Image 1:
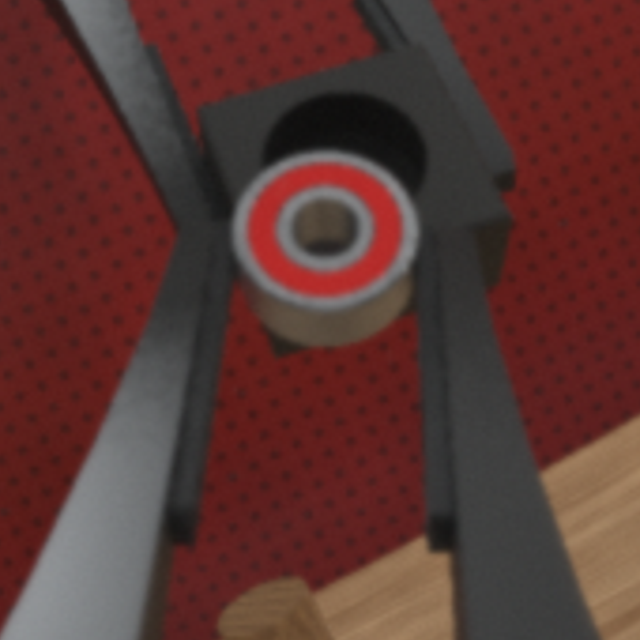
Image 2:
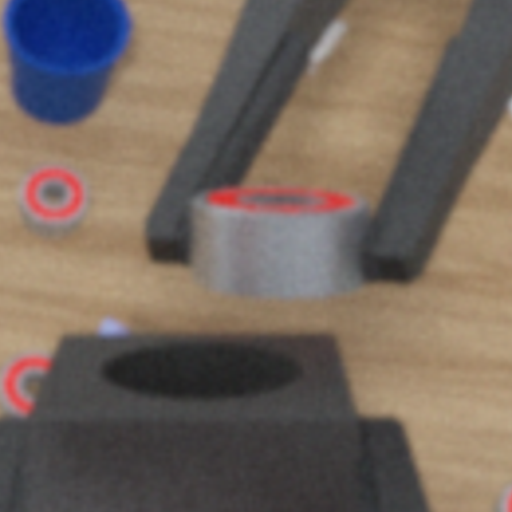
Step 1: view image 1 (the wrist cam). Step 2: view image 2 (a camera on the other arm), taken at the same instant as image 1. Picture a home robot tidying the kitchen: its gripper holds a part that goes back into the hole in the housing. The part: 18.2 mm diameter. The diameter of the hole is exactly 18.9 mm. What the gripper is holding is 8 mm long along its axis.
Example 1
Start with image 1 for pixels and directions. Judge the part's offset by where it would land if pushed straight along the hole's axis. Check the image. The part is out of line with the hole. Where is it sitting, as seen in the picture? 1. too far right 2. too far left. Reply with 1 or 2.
2
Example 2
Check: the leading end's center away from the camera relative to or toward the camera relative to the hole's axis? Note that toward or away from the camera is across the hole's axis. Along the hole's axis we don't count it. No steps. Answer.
toward
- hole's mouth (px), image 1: x=344, y=157
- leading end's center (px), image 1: x=326, y=267
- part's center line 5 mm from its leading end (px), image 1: x=325, y=243
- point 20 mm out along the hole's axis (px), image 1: x=345, y=48
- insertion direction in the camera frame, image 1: [-0.04, 0.60, 0.80]
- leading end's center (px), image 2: x=279, y=279
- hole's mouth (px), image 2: x=201, y=369
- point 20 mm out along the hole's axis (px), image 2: x=200, y=157
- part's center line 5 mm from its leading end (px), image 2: x=280, y=231
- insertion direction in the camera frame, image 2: [0.00, 0.98, 0.20]
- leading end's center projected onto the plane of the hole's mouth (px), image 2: x=279, y=327
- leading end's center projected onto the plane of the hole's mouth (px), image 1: x=327, y=290
